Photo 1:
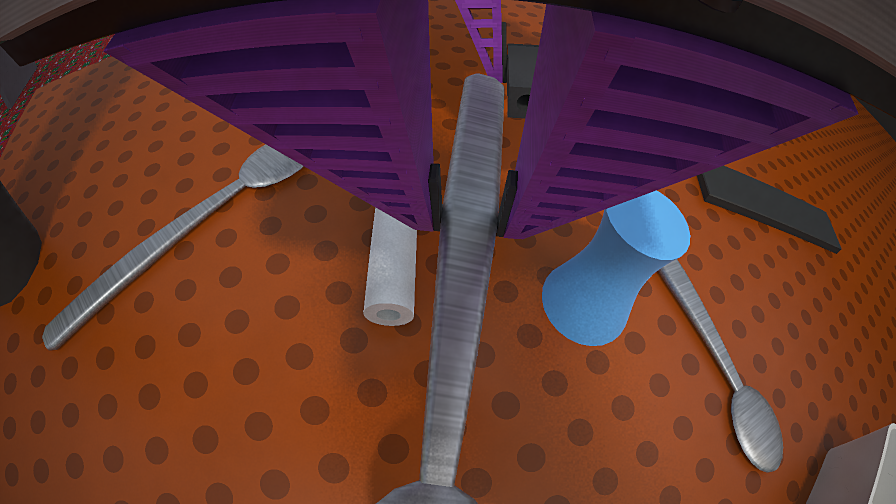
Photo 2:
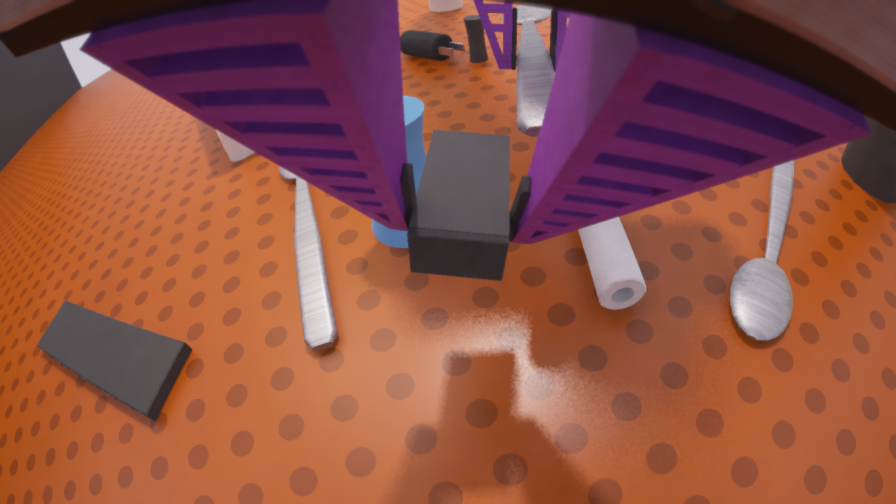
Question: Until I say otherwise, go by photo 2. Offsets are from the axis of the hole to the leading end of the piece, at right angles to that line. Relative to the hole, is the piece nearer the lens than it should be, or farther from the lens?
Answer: Nearer
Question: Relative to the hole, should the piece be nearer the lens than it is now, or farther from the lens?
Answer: Farther
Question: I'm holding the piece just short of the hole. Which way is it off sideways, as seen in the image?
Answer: Right.
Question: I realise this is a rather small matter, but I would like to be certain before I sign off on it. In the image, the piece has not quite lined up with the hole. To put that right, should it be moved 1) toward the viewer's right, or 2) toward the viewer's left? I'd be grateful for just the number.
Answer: 2
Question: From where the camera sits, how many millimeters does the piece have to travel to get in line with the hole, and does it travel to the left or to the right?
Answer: 18.9 mm, to the left
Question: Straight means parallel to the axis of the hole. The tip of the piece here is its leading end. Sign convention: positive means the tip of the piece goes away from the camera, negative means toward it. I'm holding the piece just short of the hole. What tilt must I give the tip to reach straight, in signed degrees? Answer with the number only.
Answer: 4
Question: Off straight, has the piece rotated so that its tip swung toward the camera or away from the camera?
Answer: Toward the camera
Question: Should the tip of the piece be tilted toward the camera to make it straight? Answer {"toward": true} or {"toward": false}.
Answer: {"toward": false}
